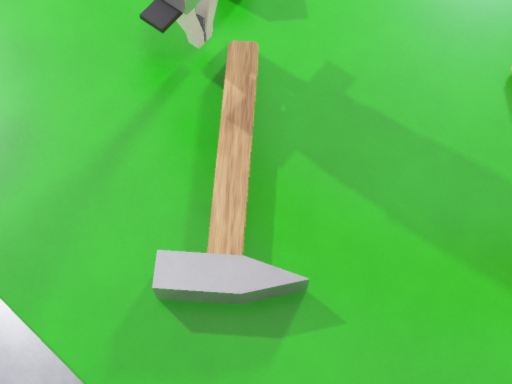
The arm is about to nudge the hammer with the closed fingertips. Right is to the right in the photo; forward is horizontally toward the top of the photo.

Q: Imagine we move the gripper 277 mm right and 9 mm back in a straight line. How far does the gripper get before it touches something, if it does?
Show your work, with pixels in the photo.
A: Path of the gripper's tip: (200, 38) to (510, 48)
Height above the table: 17 mm to 17 mm
After 24 mm, a finger hits the hammer at (229, 42).
Answer: About 24 mm
